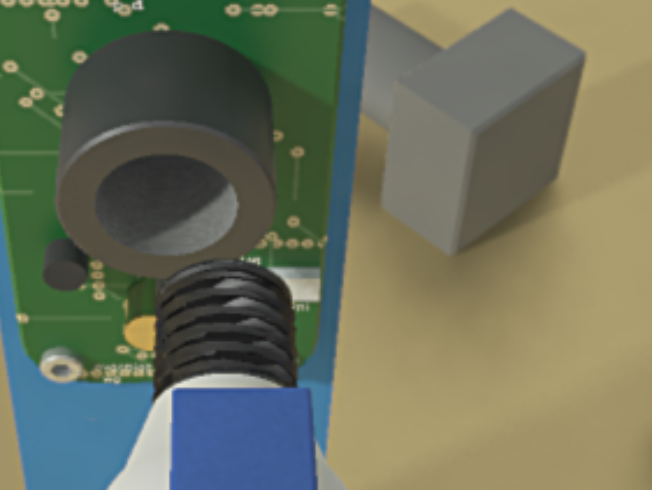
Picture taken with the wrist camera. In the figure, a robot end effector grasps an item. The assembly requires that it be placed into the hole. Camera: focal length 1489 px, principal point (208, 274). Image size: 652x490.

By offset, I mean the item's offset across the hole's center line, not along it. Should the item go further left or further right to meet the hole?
left

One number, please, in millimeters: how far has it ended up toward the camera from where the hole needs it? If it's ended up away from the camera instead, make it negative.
+2.4 mm

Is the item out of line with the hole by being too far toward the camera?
Yes

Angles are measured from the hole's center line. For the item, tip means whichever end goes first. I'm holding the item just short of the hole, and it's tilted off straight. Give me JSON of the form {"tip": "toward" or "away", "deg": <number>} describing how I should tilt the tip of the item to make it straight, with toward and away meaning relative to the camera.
{"tip": "away", "deg": 2}

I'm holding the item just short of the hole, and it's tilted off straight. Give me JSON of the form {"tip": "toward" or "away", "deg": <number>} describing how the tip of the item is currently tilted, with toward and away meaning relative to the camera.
{"tip": "toward", "deg": 2}
